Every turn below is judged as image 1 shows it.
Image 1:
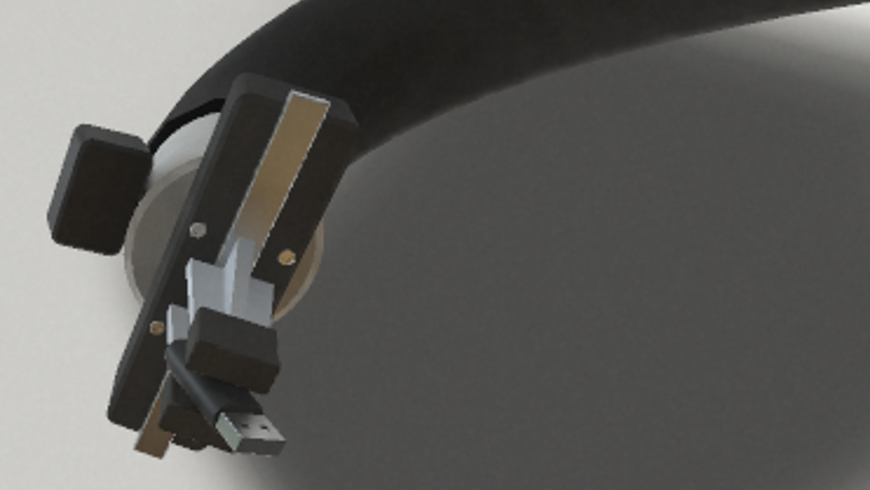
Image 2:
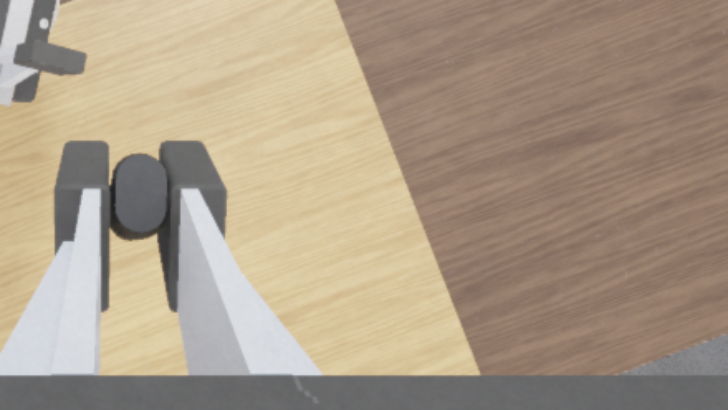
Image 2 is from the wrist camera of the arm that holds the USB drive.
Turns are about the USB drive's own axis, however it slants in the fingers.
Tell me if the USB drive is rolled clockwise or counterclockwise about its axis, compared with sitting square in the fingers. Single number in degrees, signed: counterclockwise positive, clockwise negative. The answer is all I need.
2.0
